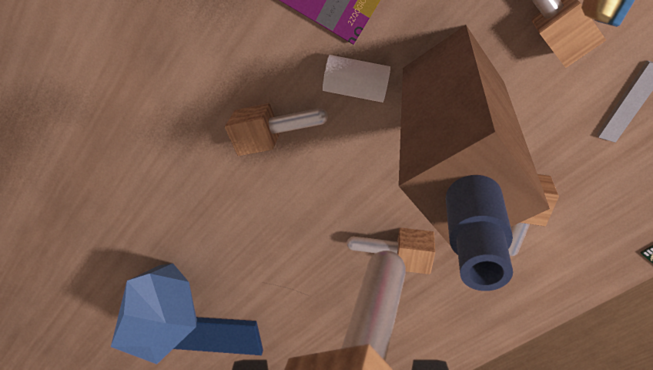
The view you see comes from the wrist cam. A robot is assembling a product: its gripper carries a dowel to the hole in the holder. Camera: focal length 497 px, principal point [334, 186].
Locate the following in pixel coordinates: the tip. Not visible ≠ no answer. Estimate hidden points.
[389, 256]
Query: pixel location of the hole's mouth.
[486, 273]
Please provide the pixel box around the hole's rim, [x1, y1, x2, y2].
[468, 261, 503, 285]
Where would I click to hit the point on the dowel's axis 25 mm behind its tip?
[363, 353]
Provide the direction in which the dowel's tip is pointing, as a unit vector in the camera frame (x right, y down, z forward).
[0.28, -0.62, 0.74]
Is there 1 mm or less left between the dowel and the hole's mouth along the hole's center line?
No
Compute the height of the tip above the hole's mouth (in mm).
16.9 mm
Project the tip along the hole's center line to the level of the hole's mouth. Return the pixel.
[392, 209]
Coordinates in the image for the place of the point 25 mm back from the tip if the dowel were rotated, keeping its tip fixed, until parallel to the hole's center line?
[384, 351]
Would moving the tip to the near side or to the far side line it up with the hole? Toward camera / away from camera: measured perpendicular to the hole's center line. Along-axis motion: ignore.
Far side
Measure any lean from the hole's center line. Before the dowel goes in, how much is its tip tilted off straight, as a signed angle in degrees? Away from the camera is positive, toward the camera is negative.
-2°
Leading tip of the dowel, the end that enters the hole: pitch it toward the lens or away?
Away
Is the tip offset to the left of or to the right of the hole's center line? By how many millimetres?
Left, 22.7 mm
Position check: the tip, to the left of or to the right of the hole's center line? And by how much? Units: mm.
Left, 22.7 mm
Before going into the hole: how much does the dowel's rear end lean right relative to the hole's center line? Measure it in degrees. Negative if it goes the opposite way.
-9
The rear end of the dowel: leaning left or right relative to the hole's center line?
Left
